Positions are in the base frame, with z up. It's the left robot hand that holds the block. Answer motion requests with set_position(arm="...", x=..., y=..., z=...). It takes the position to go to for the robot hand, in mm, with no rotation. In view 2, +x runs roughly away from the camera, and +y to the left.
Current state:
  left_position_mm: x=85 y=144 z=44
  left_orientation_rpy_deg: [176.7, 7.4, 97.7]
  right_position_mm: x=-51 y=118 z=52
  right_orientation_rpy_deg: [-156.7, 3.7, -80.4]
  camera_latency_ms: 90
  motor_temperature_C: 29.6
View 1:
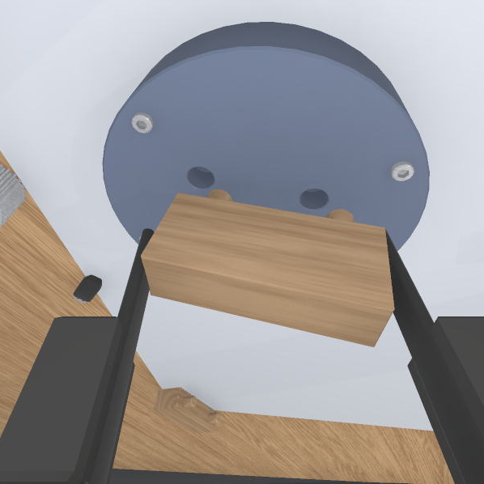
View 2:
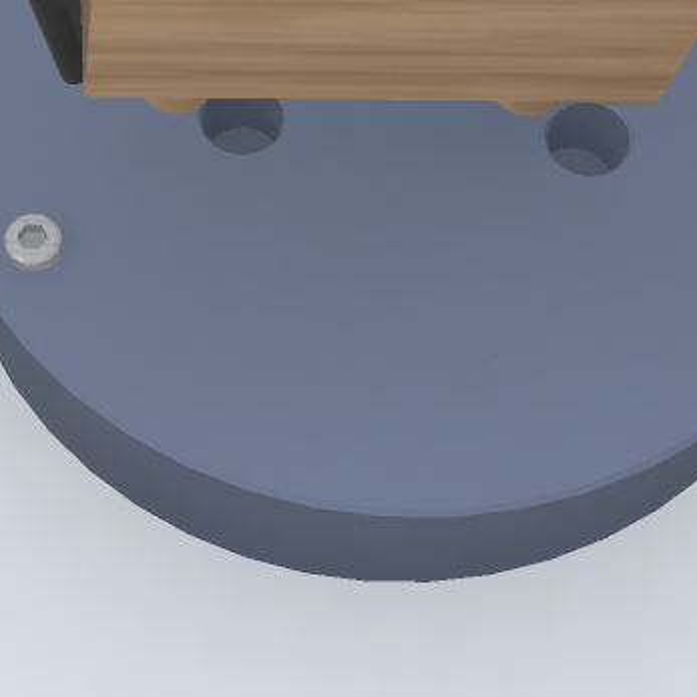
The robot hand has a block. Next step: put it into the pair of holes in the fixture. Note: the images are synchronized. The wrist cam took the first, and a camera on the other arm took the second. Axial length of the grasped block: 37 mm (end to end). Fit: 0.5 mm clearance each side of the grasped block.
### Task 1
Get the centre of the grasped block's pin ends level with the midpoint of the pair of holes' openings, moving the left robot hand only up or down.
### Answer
set_position(arm="left", x=85, y=144, z=37)
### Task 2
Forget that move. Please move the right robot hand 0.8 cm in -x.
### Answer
set_position(arm="right", x=-59, y=118, z=52)
